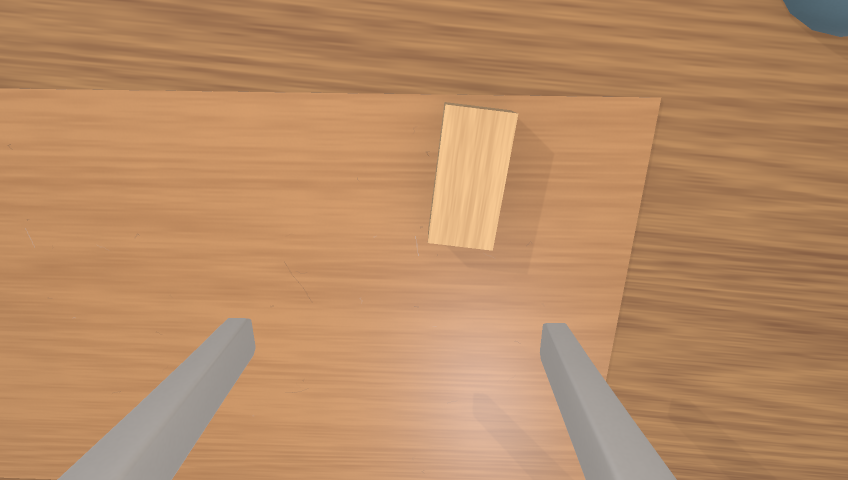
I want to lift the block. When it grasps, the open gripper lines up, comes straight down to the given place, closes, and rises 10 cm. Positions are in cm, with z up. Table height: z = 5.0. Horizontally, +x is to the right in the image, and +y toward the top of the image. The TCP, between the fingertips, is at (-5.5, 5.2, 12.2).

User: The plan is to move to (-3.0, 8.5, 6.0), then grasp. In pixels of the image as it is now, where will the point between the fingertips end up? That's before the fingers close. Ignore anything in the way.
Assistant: (474, 172)

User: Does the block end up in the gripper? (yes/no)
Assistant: yes

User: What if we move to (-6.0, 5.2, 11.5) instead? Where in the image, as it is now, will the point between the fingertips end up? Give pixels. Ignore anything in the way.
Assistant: (383, 325)

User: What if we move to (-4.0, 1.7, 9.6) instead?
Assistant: (448, 382)

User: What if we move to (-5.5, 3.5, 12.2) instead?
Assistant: (397, 388)

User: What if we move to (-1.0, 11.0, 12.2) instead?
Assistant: (590, 117)

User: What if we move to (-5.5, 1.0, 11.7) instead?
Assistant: (400, 441)

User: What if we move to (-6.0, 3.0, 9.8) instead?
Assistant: (391, 353)
